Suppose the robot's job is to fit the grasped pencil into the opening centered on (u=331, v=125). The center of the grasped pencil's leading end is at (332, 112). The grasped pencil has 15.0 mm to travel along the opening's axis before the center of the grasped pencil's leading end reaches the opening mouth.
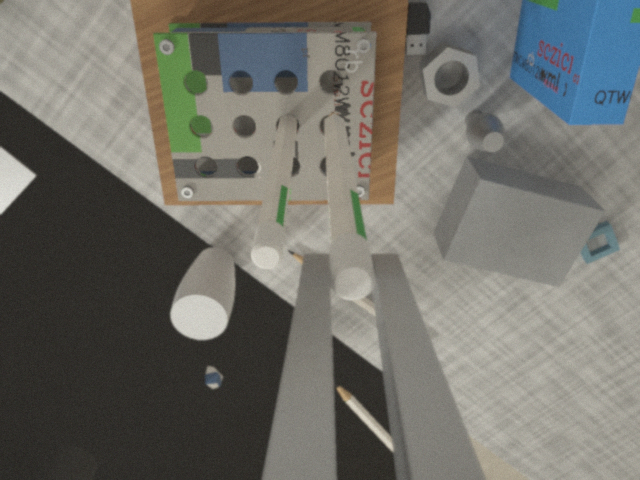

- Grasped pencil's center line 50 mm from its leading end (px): (336, 145)
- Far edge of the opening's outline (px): (331, 136)
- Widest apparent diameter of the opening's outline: 23 px
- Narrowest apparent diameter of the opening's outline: 22 px
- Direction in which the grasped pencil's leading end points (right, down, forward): [-0.01, -0.45, 0.90]
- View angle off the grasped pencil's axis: 13.3 deg
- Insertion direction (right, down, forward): [0.00, -0.50, 0.86]
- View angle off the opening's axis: 18.2 deg
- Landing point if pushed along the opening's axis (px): (332, 103)
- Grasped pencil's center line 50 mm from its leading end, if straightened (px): (335, 154)

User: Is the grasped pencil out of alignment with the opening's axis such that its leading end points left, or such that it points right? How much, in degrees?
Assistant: Left, 0.7 deg

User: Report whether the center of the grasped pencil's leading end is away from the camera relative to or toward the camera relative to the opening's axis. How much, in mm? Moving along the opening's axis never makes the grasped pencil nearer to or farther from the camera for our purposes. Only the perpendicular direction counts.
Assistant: Toward, 11 mm

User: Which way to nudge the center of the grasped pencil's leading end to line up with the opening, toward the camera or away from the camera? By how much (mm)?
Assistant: Away, 11 mm

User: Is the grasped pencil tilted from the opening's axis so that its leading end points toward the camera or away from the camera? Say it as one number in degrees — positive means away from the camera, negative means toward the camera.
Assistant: 3.6
